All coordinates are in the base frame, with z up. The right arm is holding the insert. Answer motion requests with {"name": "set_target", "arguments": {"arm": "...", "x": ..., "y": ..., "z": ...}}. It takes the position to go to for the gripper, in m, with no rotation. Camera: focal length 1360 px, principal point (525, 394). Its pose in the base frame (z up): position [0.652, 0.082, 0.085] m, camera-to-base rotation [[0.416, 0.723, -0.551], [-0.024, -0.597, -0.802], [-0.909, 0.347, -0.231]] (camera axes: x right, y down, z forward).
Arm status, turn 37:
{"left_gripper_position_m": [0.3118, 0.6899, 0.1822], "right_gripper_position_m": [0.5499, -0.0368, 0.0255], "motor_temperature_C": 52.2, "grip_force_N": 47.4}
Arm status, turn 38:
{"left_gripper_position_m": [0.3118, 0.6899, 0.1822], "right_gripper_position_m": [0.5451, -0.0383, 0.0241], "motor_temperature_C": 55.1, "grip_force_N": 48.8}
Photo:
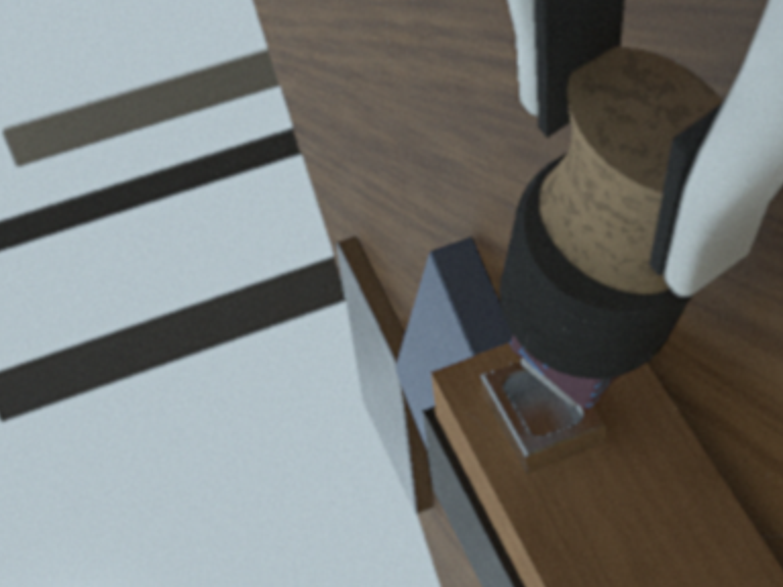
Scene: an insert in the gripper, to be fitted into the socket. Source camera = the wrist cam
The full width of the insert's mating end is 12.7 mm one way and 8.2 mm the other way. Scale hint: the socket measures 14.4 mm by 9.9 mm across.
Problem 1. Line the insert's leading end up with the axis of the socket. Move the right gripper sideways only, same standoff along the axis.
{"name": "set_target", "arguments": {"arm": "right", "x": 0.5408, "y": -0.0383, "z": 0.0259}}
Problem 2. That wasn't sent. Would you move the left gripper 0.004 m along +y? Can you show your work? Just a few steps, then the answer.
Now at [0.3118, 0.6899, 0.1822]
Move by [0.0000, 0.0040, 0.0000]
x: 0.3118 + 0.0000 = 0.3118
y: 0.6899 + 0.0040 = 0.6939
z: 0.1822 + 0.0000 = 0.1822
Final answer: {"name": "set_target", "arguments": {"arm": "left", "x": 0.3118, "y": 0.6939, "z": 0.1822}}
